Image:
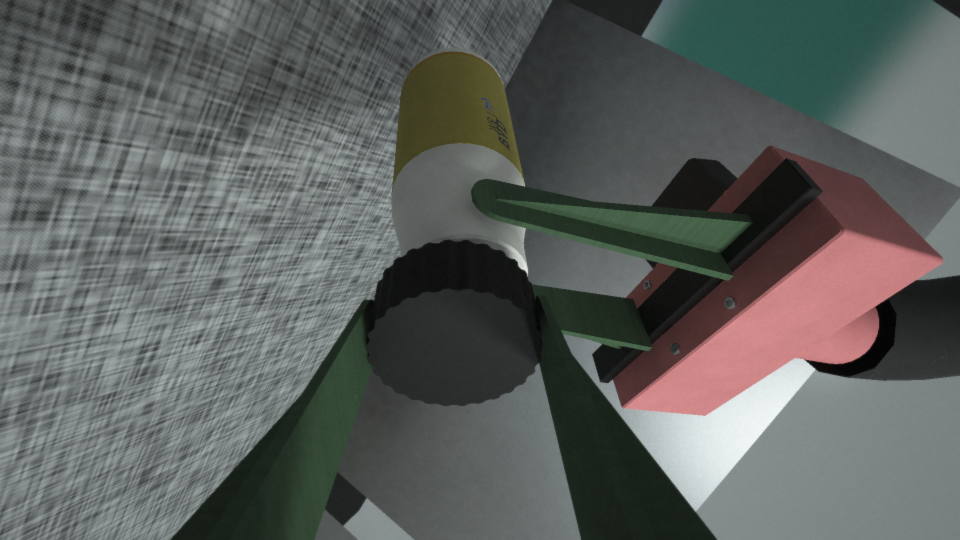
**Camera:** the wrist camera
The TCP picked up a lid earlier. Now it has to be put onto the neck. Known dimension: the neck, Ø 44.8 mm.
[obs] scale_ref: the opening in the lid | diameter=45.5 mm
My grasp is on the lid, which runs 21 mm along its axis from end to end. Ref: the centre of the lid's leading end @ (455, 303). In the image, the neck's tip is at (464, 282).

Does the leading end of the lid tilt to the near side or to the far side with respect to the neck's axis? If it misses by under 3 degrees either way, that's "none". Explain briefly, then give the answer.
If it were straight, the lid would be seen about 52° from end-on
It's seen about 44° from end-on
Its back end leans 52 - 44 = 8° to the near side, so its leading end points to the far side
So: far side
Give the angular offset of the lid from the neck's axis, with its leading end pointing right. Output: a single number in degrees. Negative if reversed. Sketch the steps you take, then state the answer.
Leading end at (455, 303)
20 mm back along its center line: (455, 352)
If it were straight, that would be at (457, 358)
The difference has a component of 1.4 px left
At about 3.53 px/mm, that's 1.4 / 3.53 = 0.4 mm
Its back end leans asin(0.4 / 20) = 1° that way, so its leading end points right
So: 1
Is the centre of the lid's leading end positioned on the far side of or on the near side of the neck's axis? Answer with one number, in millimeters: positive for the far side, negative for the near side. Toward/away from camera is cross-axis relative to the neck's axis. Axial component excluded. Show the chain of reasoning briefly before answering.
Leading end at (455, 303), neck at (464, 282)
Gap along the axis ≈ 14.8 mm
Pushed straight on, it lands at (453, 268)
Its miss has a component of 14.7 px to the near side
Scale that way ≈ 1.95 px/mm
Offset = 14.7 / 1.95 = 7.5 mm
So: -7.5
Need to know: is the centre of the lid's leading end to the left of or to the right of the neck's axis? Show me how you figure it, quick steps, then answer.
Leading end at (455, 303), neck at (464, 282)
Gap along the axis ≈ 14.8 mm
Pushed straight on, it lands at (453, 268)
Its miss has a component of 10.0 px left
Scale that way ≈ 2.94 px/mm
Offset = 10.0 / 2.94 = 3.4 mm
So: left
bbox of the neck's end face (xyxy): [402, 238, 525, 319]
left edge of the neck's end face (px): (402, 286)
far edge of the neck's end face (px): (465, 319)
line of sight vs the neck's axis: 49 degrees
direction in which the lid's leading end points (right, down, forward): [-0.05, -0.64, 0.77]
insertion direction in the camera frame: [-0.07, -0.74, 0.67]
